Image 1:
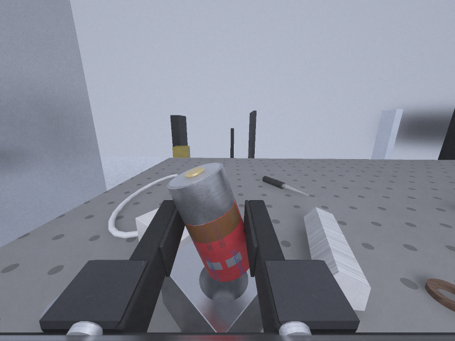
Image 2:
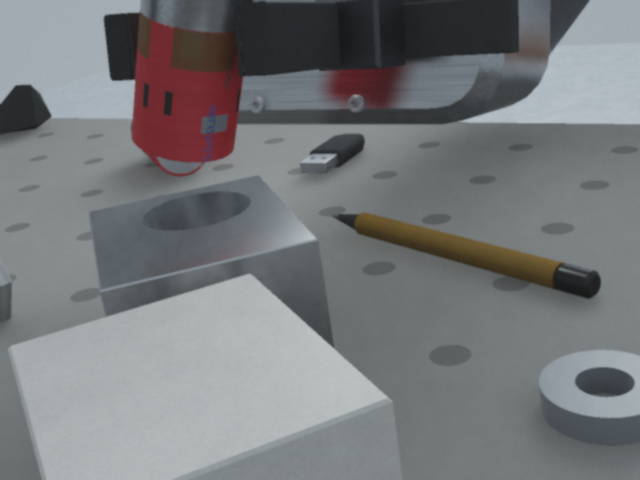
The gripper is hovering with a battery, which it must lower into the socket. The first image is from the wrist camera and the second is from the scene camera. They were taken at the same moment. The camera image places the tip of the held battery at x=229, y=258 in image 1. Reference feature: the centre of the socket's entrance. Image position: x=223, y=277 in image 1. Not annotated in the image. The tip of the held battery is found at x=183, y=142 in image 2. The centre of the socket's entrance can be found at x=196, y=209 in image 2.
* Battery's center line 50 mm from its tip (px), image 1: x=195, y=173
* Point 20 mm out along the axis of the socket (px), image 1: x=223, y=247
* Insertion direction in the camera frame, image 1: [0.00, 0.97, 0.26]
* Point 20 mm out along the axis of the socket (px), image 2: x=181, y=134
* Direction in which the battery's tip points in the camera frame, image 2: [-0.16, 0.87, 0.47]
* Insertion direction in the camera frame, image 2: [0.14, 0.92, 0.36]
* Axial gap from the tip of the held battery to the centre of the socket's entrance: 16.8 mm
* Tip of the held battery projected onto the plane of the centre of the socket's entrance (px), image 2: x=195, y=204
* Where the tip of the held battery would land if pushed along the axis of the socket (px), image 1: x=229, y=283

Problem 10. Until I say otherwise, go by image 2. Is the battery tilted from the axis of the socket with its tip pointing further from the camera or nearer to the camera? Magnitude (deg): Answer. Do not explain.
Further, 10°

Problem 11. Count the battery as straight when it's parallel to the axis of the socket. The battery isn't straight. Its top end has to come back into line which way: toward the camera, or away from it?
away

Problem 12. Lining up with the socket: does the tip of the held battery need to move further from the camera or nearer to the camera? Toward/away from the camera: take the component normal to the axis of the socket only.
Nearer

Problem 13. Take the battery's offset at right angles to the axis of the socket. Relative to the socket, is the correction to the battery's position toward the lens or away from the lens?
Toward the lens

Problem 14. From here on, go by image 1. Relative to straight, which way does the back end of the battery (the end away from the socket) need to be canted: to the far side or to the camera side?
Far side

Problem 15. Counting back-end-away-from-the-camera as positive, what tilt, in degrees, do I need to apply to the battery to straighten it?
3 degrees
